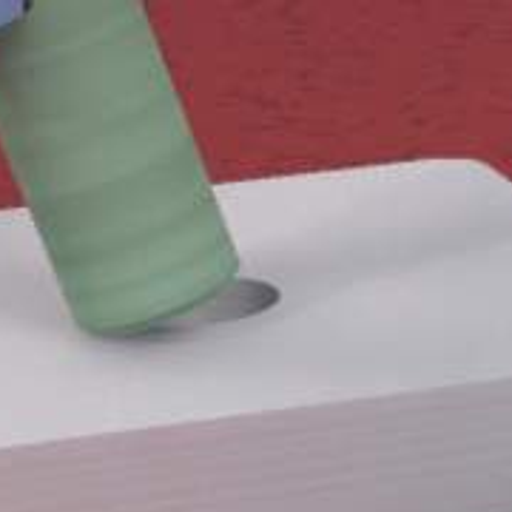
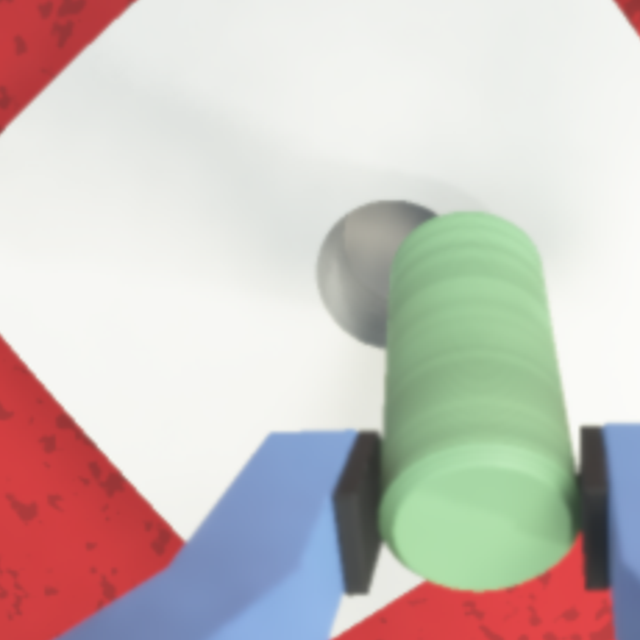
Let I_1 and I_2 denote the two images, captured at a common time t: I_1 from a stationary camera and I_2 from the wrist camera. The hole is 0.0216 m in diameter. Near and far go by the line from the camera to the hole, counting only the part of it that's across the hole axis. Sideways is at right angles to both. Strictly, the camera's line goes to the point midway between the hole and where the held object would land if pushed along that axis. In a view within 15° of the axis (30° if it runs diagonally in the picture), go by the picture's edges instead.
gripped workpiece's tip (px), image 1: (162, 304)
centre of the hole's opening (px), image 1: (189, 300)
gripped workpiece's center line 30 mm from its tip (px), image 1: (64, 58)
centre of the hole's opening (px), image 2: (392, 276)
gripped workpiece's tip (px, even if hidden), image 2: (466, 272)
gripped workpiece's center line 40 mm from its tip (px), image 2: (478, 475)
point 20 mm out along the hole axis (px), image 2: (370, 323)
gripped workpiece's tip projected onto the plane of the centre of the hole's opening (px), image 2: (467, 267)
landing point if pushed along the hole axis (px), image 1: (164, 326)

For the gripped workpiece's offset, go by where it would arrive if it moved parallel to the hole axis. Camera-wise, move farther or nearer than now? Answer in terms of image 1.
Farther

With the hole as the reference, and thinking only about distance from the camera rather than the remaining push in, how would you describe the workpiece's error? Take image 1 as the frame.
Closer to the camera than the target

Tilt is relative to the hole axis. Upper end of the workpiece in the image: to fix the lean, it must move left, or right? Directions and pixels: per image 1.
right

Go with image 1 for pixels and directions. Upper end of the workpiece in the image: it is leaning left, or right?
left

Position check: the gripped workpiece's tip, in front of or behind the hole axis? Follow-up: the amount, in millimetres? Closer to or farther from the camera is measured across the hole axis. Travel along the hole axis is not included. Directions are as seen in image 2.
in front, 5 mm

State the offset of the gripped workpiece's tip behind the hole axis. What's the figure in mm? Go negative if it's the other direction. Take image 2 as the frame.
-5
